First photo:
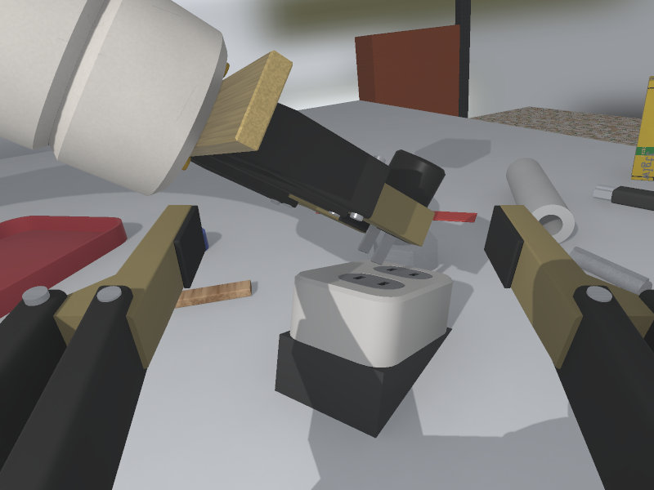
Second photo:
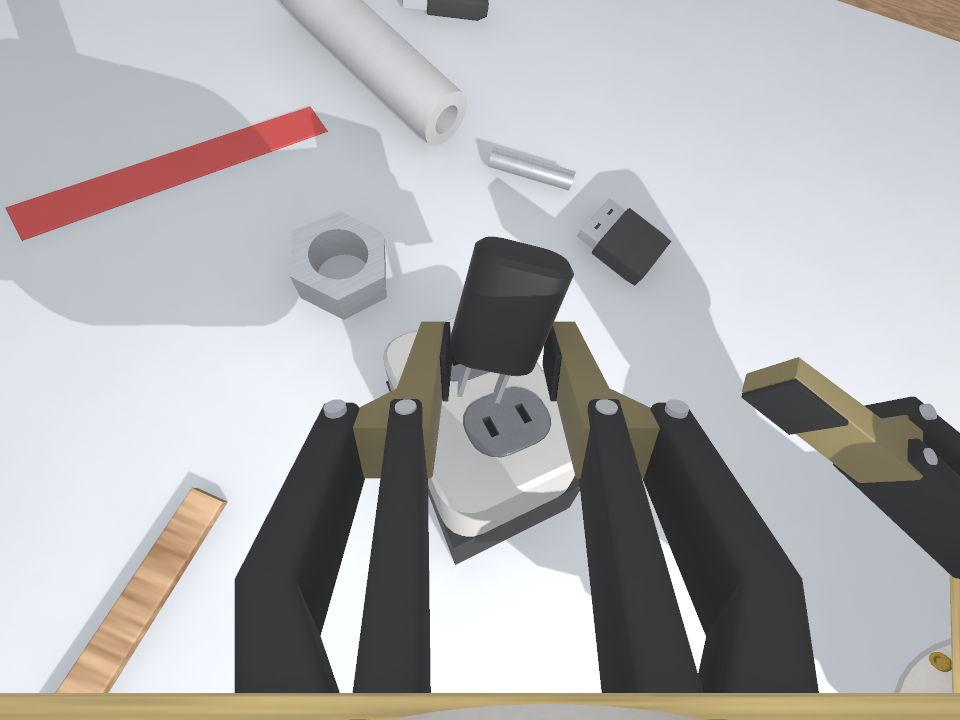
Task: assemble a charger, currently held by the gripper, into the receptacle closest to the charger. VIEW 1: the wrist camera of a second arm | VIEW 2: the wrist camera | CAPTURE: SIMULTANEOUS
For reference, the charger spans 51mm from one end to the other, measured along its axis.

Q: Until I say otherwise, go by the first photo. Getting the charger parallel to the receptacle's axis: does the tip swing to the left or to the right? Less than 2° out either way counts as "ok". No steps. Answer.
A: Right
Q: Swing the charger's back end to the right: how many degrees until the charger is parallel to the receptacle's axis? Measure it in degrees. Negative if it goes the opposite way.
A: -22
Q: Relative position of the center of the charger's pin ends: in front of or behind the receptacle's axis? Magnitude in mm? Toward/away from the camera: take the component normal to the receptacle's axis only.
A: 11 mm behind
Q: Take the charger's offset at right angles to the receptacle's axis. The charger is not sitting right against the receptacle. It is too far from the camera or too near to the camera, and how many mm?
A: Too far from the camera, by 11 mm.
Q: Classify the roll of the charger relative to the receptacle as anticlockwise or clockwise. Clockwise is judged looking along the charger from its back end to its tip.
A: Clockwise
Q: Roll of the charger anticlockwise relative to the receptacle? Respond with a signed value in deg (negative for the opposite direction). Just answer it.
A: -25
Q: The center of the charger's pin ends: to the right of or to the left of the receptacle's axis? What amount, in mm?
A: 2 mm left
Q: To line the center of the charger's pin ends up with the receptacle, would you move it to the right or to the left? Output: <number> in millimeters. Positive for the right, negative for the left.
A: 2
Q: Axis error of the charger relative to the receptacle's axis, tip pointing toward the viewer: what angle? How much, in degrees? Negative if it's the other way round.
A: -1
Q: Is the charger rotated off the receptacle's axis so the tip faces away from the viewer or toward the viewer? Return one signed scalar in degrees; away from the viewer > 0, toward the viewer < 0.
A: 1
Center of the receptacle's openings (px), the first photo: (371, 280)
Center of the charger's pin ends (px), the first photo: (369, 257)
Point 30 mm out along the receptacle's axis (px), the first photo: (378, 214)
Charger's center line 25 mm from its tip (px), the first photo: (394, 210)
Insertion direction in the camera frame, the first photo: [-0.09, 0.98, 0.15]
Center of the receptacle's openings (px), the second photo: (507, 419)
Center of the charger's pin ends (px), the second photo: (477, 394)
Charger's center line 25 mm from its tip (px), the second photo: (499, 333)
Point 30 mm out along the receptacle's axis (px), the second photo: (514, 369)
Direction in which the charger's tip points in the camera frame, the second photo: [-0.26, 0.78, 0.57]
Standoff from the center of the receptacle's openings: 9 mm
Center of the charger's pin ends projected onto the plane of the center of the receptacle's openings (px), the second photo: (477, 407)
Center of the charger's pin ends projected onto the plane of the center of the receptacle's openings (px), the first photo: (367, 274)
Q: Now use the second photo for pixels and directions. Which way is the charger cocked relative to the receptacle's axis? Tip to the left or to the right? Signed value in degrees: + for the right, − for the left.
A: -12
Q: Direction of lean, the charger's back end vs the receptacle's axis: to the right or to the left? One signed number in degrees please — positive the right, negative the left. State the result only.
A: 12
